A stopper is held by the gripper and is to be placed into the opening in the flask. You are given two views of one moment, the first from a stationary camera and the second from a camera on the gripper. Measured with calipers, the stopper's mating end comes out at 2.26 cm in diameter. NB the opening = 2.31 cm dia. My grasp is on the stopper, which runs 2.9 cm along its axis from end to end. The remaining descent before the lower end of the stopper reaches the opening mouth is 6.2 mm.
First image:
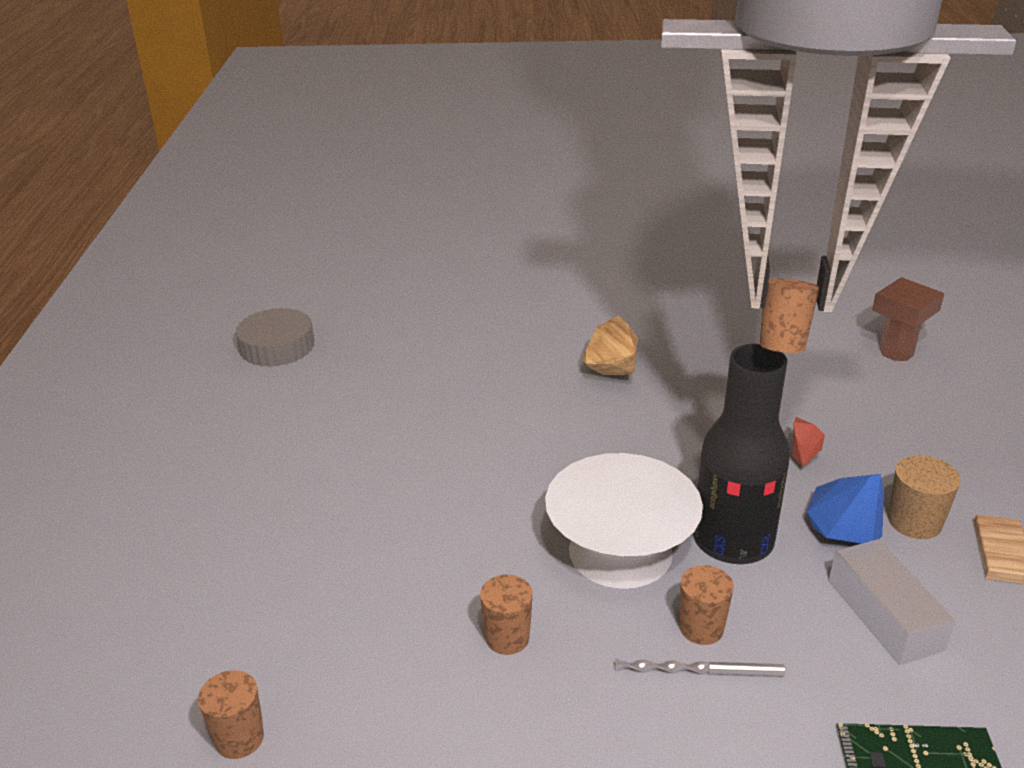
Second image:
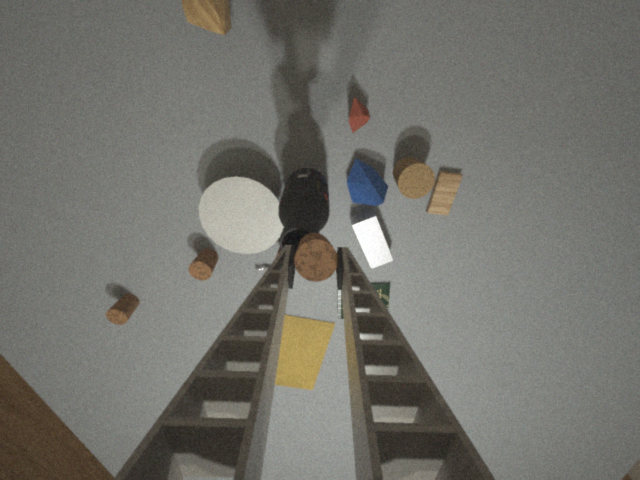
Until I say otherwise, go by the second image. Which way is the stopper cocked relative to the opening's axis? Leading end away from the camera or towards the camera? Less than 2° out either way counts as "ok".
Away
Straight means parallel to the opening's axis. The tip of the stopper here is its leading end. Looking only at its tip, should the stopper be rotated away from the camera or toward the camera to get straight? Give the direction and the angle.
Toward the camera, 18°
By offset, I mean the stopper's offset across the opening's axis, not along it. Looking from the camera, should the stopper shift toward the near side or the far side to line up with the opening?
Far side
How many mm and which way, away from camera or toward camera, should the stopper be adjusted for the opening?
2.1 mm away from the camera.
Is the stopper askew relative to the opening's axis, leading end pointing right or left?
Left
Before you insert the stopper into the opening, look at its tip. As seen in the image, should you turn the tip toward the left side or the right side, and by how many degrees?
The right side, 2 degrees
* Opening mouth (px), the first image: (758, 358)
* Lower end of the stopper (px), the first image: (782, 346)
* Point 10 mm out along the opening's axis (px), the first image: (761, 340)
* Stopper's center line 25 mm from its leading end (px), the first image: (790, 293)
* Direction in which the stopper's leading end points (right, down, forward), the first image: [-0.07, 0.95, 0.30]
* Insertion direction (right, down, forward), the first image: [0.02, 0.83, 0.56]
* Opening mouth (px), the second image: (299, 245)
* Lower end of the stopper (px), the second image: (314, 248)
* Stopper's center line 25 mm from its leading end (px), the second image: (316, 258)
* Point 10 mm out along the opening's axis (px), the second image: (298, 253)
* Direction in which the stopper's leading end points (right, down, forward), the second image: [-0.06, -0.21, 0.98]
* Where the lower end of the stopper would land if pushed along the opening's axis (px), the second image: (314, 243)
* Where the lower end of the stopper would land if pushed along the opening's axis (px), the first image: (780, 358)
